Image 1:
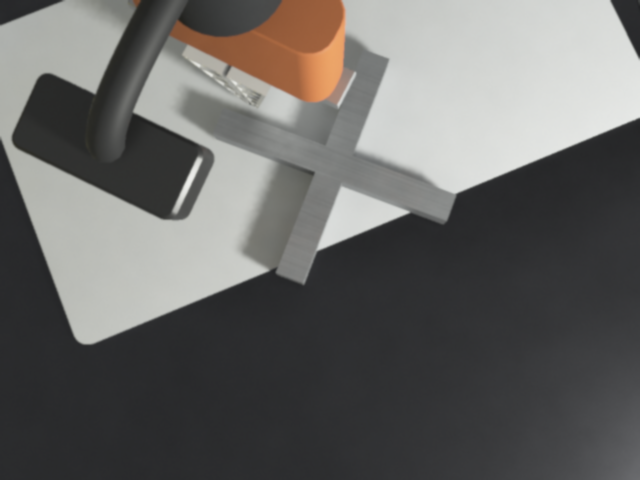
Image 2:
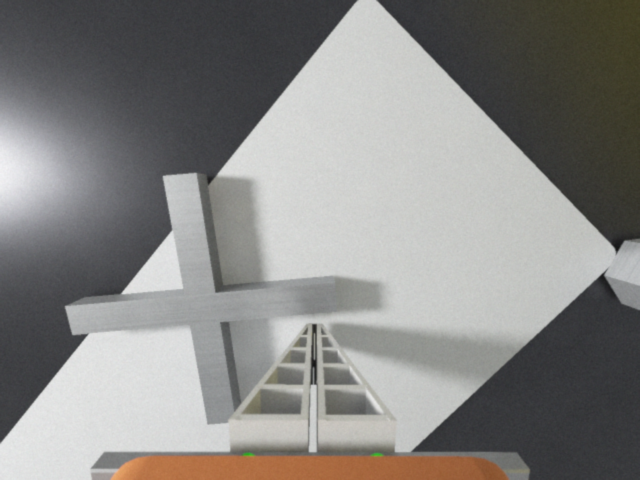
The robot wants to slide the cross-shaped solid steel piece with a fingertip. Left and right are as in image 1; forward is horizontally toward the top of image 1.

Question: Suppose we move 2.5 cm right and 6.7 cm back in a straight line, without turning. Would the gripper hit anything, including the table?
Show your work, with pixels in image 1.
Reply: Path of the gripper's tip: (256, 95) to (298, 204)
Height above the table: 0.6 cm to 0.6 cm
After 1.0 cm, a finger hits the cross-shaped solid steel piece at (264, 123).
Answer: Yes
